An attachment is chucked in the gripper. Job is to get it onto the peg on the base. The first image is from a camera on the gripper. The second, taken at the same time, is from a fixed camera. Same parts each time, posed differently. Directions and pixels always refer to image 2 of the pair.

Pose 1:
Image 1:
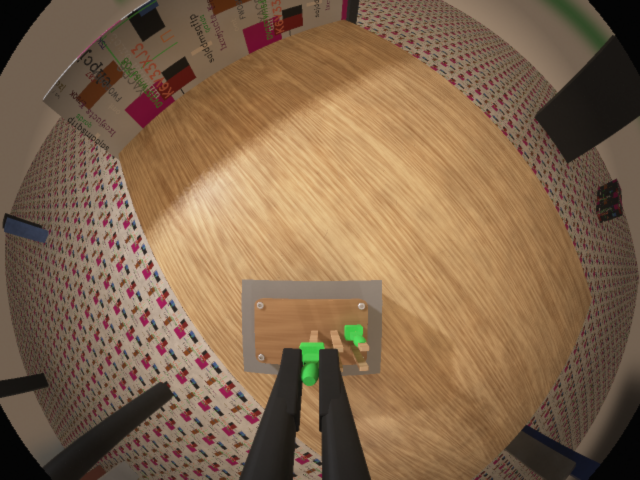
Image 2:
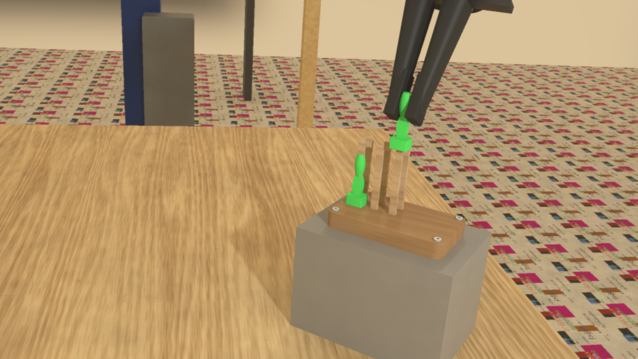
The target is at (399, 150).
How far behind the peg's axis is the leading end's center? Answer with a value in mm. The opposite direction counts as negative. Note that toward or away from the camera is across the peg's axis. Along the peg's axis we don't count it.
0

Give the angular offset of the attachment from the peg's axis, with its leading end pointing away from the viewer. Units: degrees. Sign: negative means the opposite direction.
0.0

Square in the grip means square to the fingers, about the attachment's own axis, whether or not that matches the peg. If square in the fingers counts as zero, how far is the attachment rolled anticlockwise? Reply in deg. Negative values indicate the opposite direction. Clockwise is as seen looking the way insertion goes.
0.0

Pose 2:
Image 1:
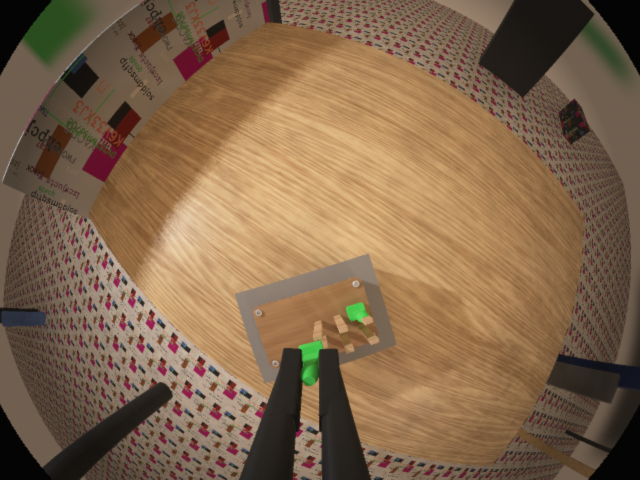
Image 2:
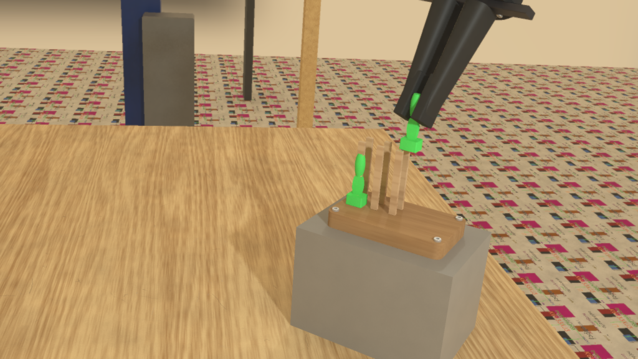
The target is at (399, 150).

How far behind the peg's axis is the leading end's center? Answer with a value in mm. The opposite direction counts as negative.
4

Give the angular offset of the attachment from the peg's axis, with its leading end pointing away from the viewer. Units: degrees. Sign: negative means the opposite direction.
0.0

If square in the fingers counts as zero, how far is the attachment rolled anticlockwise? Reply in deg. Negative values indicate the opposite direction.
15.0

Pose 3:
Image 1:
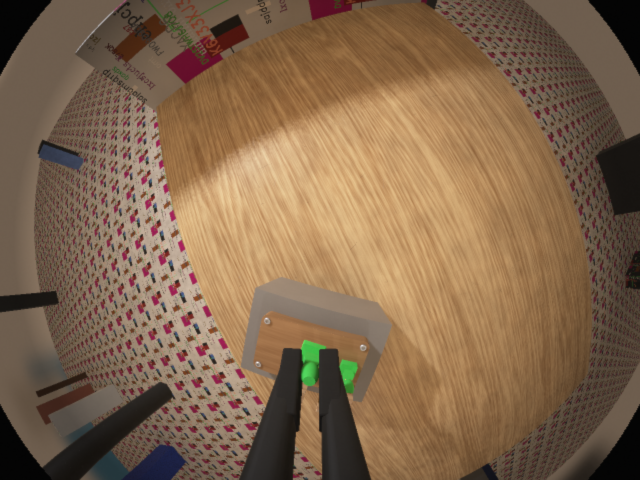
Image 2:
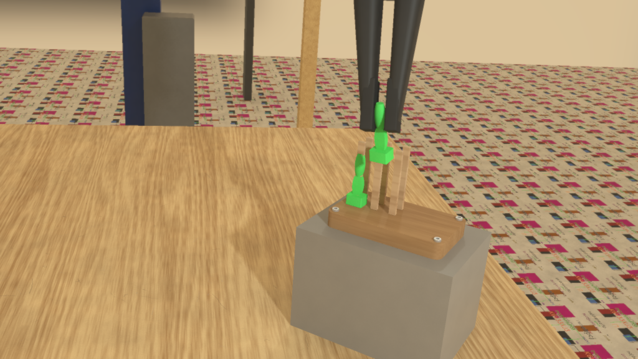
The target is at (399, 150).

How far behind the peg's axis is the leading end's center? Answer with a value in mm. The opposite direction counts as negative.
-31

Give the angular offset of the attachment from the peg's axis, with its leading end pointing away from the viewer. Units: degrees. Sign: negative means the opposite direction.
7.4

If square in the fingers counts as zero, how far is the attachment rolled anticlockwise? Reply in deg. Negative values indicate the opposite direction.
-18.4

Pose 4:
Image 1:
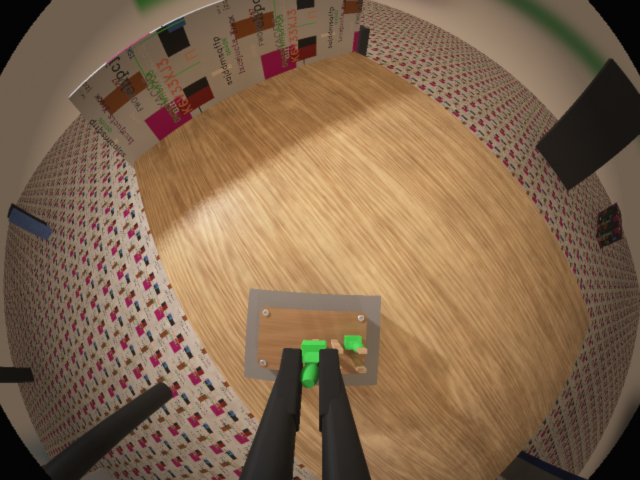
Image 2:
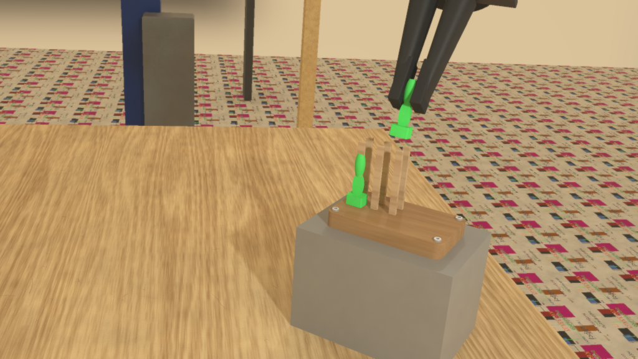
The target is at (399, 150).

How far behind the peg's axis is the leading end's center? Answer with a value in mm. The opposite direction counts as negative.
-3

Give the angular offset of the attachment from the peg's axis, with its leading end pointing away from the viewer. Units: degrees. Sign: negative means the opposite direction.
-9.6

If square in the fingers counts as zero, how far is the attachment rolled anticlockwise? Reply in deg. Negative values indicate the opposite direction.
0.2

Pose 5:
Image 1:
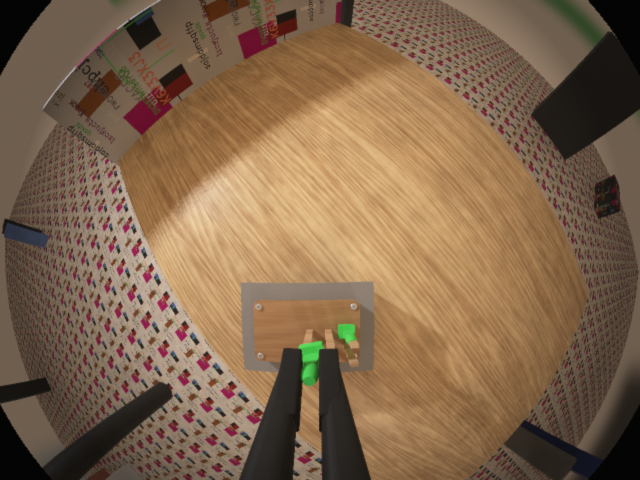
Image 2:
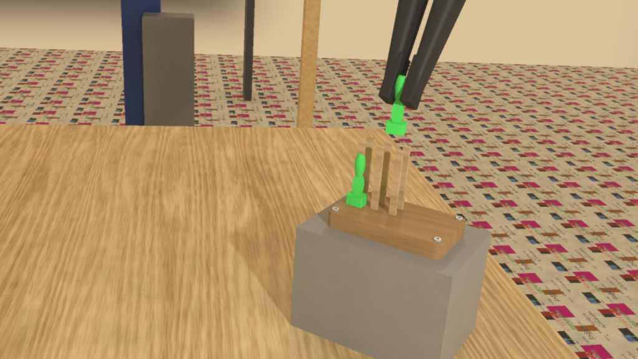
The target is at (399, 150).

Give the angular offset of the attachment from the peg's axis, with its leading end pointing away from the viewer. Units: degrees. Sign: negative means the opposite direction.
0.0

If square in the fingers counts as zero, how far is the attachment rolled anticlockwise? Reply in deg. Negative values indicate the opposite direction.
11.6
